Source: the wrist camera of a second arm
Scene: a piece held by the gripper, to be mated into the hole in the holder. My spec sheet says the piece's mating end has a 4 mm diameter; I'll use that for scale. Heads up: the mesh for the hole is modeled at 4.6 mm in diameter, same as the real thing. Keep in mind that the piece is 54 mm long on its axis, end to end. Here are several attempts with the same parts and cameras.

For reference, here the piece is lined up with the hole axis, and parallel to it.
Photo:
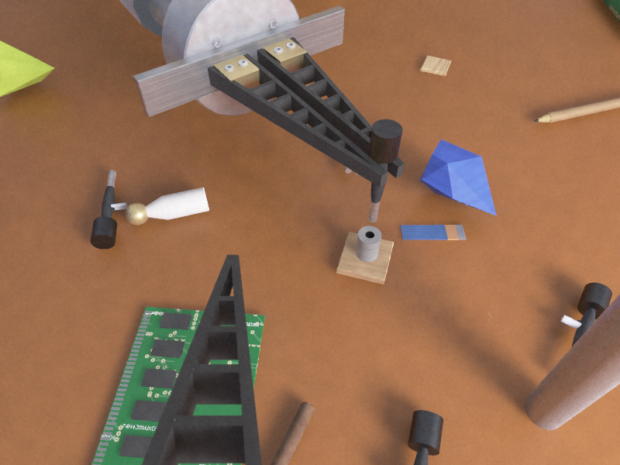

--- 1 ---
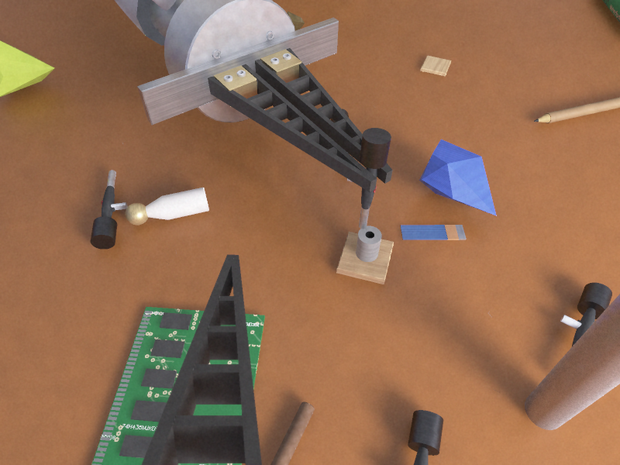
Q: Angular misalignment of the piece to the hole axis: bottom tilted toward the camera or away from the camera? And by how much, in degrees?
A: toward, 5°
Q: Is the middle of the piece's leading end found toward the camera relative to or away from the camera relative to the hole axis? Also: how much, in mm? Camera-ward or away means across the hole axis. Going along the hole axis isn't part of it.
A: away, 4.2 mm
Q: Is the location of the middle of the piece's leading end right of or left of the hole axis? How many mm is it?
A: left, 4.3 mm
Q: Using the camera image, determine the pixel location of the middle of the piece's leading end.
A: [362, 226]
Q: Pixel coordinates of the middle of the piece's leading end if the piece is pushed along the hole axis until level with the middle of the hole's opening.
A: [362, 227]
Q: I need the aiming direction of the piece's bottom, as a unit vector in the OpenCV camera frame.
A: [-0.03, 0.70, 0.72]

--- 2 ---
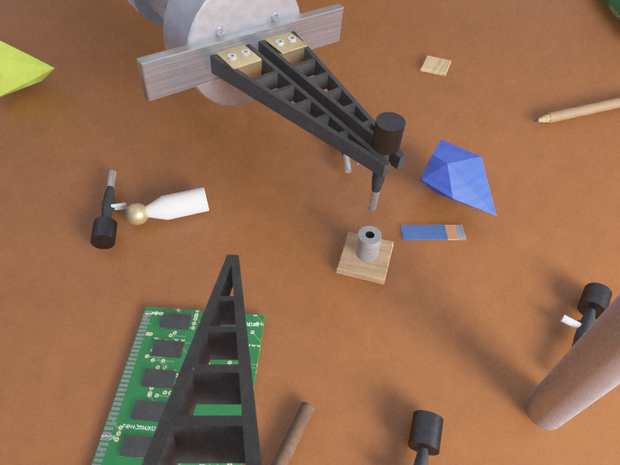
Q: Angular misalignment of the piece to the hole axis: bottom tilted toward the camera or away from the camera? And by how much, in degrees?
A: away, 2°
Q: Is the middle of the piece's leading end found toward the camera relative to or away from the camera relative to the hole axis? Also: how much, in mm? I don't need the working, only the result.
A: away, 9.1 mm
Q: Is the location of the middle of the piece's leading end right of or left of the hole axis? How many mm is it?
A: left, 1.1 mm
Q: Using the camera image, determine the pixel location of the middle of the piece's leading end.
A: [371, 208]
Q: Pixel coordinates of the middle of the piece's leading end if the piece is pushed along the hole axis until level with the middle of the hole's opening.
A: [369, 221]
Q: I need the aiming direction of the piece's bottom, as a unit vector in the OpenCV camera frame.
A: [-0.04, 0.61, 0.79]

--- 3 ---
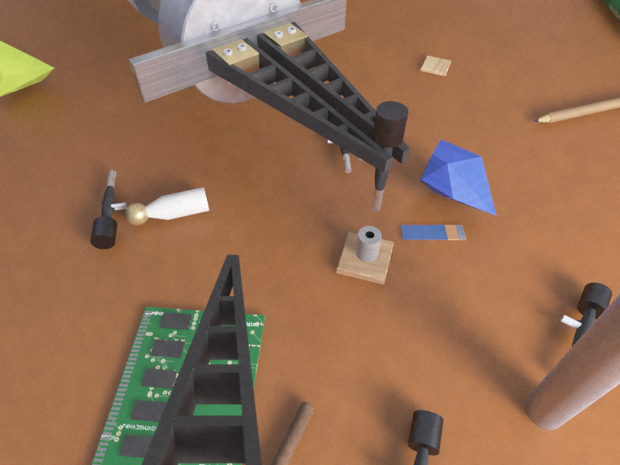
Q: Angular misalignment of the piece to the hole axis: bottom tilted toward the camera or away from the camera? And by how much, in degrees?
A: 0°
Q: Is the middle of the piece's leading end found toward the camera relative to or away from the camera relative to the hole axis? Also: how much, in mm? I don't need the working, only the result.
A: toward, 0.8 mm
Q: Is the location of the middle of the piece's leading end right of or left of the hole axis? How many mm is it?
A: right, 0.8 mm
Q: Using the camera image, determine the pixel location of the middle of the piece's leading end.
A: [376, 208]
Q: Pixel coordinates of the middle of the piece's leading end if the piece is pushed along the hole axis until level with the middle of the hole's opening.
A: [371, 236]
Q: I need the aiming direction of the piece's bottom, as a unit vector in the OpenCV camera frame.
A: [-0.01, 0.64, 0.77]

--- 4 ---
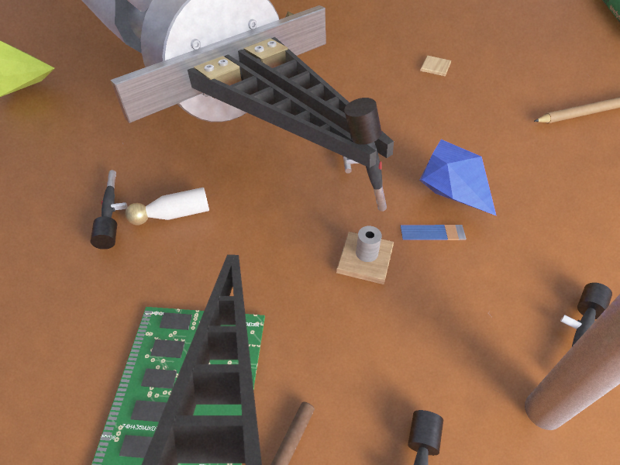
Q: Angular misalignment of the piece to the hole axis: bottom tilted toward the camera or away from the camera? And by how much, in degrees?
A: 0°
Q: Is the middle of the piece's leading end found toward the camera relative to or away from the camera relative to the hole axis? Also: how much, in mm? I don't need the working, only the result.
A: toward, 3.5 mm
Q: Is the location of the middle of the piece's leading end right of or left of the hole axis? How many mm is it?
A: right, 3.7 mm
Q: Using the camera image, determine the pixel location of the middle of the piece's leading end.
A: [382, 208]
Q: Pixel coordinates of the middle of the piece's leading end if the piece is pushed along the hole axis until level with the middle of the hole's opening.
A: [376, 241]
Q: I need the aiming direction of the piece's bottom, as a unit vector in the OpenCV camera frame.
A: [0.26, 0.66, 0.70]

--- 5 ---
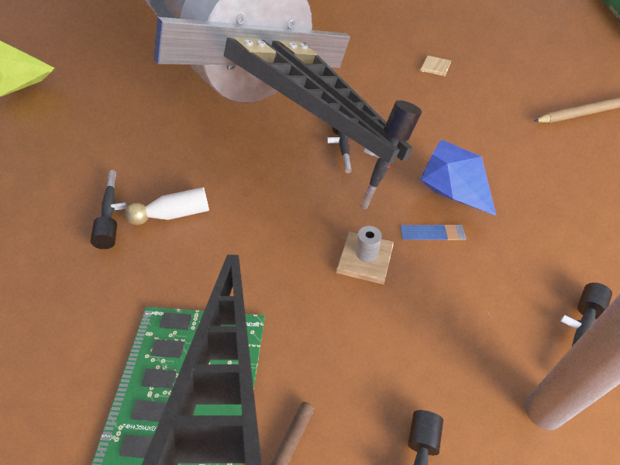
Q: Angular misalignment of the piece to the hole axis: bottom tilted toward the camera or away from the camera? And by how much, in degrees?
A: toward, 15°
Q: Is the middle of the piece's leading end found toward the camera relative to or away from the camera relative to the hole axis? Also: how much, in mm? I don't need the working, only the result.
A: away, 7.7 mm
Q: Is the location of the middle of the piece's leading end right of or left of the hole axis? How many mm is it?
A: left, 5.2 mm
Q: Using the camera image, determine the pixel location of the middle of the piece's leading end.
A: [363, 207]
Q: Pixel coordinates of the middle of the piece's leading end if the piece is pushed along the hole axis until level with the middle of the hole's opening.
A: [361, 221]
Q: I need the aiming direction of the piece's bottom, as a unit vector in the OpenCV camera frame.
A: [-0.29, 0.75, 0.59]

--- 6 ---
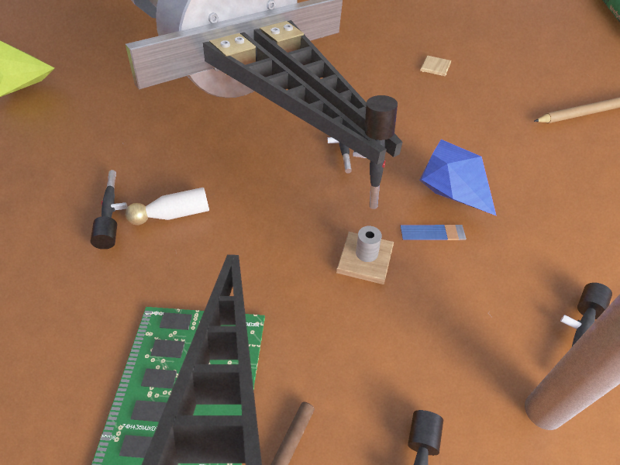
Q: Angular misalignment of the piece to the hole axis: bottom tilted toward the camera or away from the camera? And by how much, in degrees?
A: toward, 4°
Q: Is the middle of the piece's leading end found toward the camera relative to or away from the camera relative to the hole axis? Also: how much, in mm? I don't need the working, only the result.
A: away, 1.2 mm
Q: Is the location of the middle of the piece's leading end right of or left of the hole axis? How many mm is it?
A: left, 0.5 mm
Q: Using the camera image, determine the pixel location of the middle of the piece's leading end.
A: [373, 206]
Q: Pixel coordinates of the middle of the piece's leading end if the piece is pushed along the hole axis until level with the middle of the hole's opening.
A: [369, 232]
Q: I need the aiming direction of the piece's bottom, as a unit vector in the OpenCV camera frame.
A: [0.04, 0.70, 0.72]

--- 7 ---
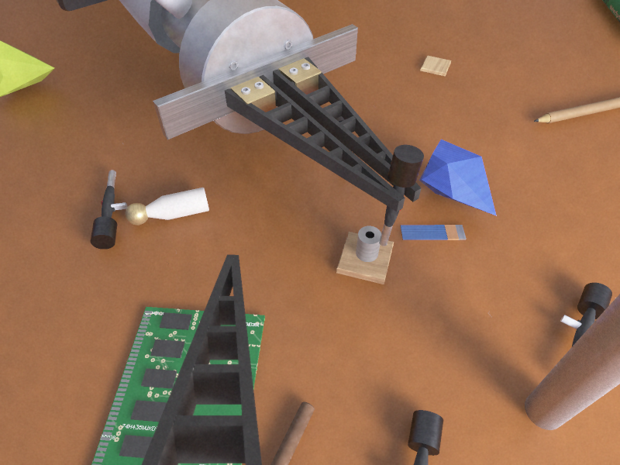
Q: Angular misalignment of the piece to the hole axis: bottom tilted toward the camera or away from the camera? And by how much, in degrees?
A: toward, 5°
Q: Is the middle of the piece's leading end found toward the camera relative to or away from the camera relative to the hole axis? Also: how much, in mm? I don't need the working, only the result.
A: toward, 5.5 mm
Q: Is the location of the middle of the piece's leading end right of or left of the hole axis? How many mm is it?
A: right, 7.0 mm
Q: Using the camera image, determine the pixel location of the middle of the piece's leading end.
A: [383, 243]
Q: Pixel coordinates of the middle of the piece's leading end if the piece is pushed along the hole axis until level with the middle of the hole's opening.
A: [382, 245]
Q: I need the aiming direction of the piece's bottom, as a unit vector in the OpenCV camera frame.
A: [-0.08, 0.69, 0.72]
